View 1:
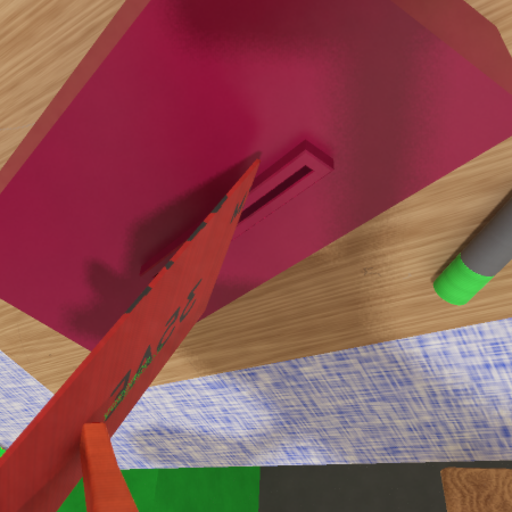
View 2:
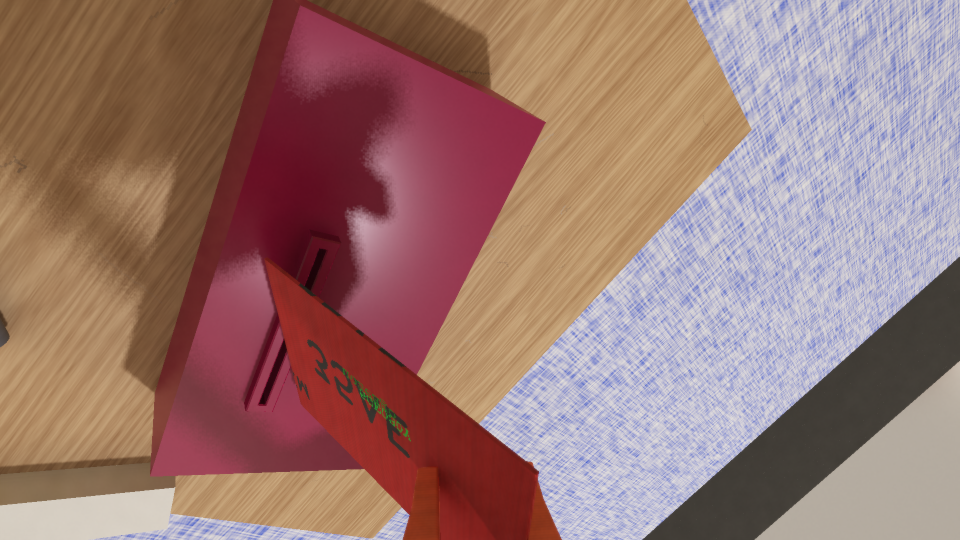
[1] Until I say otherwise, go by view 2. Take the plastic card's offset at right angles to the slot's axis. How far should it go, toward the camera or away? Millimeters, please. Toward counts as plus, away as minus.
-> -1 mm
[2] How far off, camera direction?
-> 1 mm too close to the camera.
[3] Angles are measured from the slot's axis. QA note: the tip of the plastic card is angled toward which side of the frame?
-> Left
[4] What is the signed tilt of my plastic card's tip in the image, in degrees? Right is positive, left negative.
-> -22°
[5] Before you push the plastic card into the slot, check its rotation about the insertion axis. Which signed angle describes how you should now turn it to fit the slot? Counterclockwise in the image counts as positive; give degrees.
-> -28°
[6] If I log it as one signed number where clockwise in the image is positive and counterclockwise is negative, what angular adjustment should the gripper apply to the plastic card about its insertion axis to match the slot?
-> 28°
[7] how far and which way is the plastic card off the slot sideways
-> 2 mm left
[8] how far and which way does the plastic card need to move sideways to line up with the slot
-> 2 mm right
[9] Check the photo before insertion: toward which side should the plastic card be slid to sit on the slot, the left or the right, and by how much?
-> The right, 2 mm
